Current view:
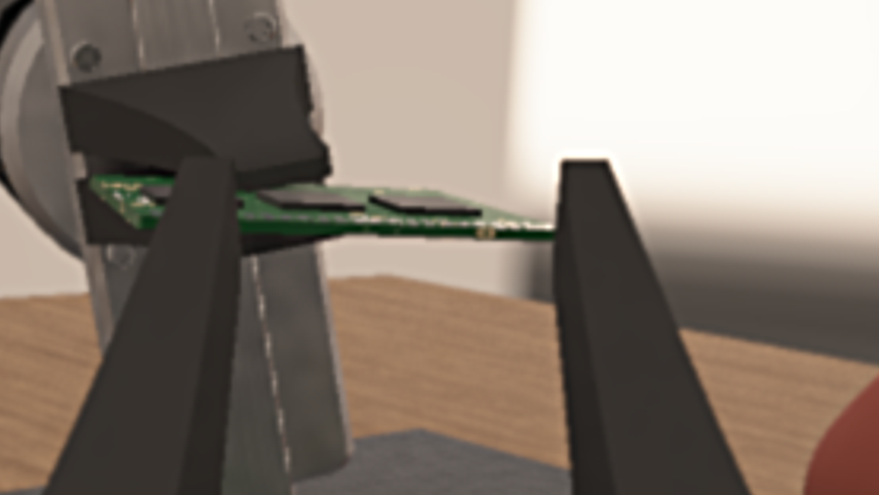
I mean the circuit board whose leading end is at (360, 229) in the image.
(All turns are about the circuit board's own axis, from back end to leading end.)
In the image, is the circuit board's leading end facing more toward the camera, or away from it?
Toward
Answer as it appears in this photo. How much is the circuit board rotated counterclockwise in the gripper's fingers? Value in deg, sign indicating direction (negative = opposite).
-13.1
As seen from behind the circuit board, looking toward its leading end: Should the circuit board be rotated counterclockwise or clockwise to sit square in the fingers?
Clockwise
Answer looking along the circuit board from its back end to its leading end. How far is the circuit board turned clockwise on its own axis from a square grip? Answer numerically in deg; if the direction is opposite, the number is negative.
-13.1
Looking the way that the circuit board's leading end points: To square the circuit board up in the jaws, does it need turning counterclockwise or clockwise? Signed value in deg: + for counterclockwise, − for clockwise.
-13.1
